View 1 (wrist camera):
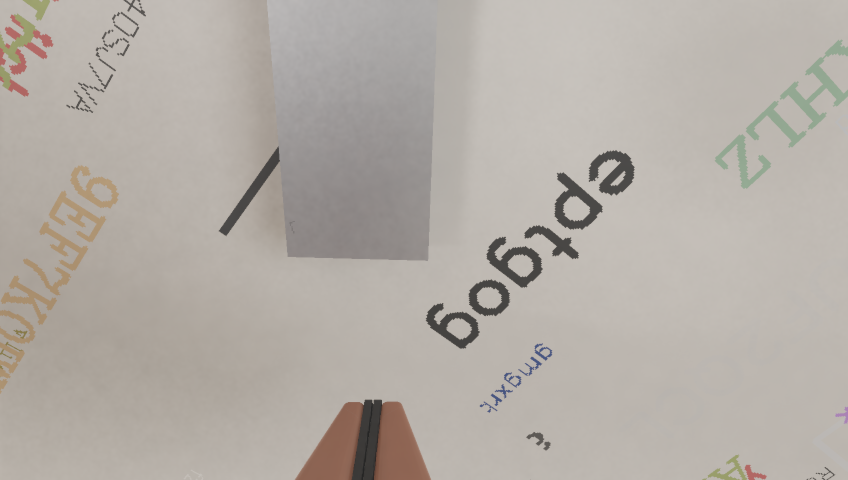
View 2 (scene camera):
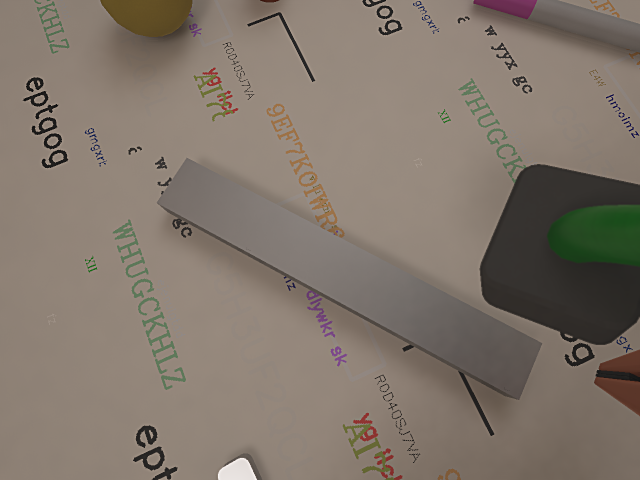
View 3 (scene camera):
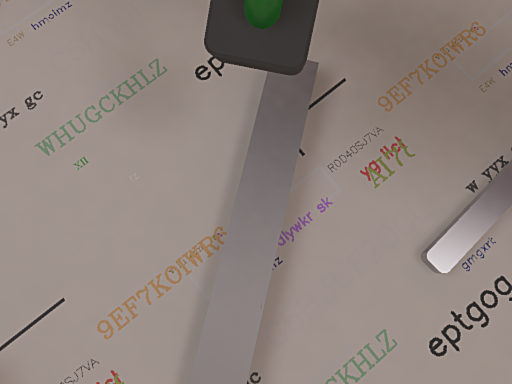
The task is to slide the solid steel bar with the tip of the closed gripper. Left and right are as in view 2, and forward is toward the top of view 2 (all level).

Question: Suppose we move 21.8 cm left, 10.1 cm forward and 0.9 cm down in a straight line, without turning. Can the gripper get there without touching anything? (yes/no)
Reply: yes
